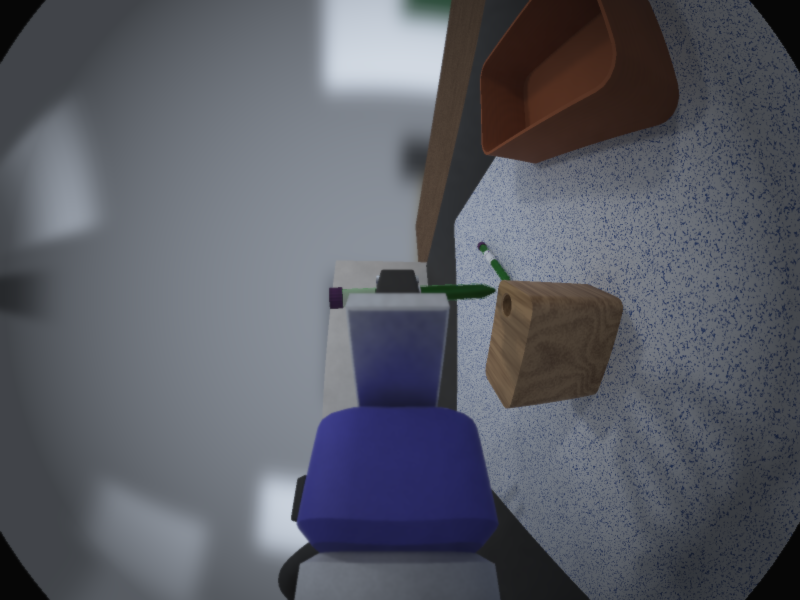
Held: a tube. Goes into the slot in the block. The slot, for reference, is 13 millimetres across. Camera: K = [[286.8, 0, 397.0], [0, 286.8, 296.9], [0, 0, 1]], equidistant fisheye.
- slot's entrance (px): (506, 305)
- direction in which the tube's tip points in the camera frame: [0.99, -0.05, 0.17]
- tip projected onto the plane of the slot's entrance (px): (496, 290)
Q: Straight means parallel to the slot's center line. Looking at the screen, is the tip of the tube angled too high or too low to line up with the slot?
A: Too high
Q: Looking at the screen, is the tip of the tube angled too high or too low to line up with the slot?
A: Too high
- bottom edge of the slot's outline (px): (505, 316)
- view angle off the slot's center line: 64°
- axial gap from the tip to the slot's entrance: 0.3 mm
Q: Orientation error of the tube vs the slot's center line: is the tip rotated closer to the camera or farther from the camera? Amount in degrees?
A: farther, 6°
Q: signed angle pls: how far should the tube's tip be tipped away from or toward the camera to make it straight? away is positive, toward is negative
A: -6°
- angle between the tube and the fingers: 80°
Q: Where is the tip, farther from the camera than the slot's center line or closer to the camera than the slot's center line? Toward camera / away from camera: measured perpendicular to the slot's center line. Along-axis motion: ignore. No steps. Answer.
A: farther
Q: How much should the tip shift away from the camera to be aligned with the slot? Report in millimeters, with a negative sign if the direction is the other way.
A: -15.6
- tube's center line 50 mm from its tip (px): (420, 293)
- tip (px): (495, 290)
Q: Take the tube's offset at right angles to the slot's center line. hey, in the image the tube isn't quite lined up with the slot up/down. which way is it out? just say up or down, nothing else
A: up
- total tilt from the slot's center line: 7°
